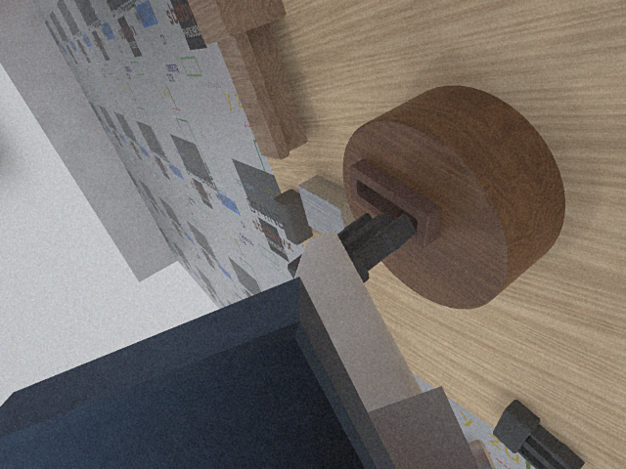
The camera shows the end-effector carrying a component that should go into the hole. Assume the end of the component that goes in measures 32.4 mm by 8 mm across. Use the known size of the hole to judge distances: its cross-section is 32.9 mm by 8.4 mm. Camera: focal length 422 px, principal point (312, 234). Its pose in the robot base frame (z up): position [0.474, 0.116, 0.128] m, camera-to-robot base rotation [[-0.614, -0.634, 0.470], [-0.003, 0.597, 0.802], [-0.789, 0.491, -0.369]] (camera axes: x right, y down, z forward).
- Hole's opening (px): (385, 206)
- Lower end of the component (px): (389, 222)
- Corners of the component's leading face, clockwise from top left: (365, 212), (407, 214), (416, 233), (374, 228)
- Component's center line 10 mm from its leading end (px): (369, 237)
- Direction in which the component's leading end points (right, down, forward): [0.78, -0.56, 0.28]
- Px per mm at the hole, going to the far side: 1.4
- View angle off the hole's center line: 58°
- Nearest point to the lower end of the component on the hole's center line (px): (379, 209)
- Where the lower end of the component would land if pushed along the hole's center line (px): (394, 218)
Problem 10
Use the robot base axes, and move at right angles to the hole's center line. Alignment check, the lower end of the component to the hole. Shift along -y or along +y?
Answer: -y
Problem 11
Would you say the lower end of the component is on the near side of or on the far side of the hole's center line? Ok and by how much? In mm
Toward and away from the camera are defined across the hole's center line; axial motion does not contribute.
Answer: Near side, 0.6 mm
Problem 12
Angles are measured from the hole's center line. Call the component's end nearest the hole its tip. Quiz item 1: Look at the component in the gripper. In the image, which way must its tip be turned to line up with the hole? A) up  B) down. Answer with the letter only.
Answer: B
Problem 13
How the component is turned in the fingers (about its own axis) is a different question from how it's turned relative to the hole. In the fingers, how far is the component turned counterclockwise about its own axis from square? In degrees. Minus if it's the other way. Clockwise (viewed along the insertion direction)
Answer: 6
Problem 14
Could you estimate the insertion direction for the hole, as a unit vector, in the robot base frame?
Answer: [0.00, 0.00, -1.00]
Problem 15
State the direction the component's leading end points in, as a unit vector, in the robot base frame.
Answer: [0.01, -0.11, -0.99]
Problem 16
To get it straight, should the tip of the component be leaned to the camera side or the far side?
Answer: Lean it 5° to the far side.
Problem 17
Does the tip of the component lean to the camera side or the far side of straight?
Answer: It leans to the camera side, by 5°.
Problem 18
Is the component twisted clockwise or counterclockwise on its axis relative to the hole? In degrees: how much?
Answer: Counterclockwise, 35°
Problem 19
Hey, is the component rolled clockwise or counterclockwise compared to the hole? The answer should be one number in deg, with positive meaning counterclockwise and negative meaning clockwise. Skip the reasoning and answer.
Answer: 35
